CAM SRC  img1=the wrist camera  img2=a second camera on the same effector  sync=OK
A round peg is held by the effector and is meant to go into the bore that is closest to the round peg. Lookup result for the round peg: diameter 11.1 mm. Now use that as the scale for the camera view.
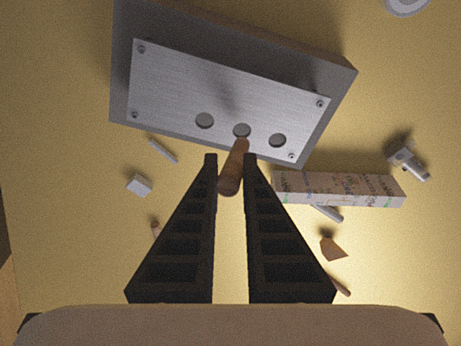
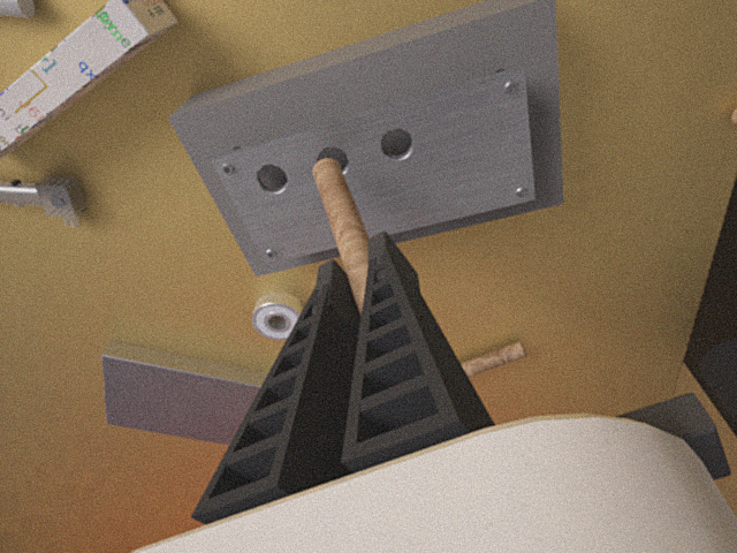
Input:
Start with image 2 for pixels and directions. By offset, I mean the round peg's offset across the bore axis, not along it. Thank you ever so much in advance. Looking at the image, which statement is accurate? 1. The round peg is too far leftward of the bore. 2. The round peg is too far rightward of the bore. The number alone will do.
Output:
1

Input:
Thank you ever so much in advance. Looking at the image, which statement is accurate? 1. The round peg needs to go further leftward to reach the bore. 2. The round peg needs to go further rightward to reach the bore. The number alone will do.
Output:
2

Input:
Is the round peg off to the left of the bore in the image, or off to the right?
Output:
It's off to the left.

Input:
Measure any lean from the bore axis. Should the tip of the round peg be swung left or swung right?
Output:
It should be swung right.

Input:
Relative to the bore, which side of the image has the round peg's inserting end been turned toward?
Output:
Left

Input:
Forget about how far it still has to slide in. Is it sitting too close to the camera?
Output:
Yes

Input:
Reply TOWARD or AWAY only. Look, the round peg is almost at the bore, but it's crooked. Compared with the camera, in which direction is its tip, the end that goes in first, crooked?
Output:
TOWARD

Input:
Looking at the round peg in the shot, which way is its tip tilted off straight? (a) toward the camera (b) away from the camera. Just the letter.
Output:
a

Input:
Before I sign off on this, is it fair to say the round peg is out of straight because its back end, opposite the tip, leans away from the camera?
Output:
Yes
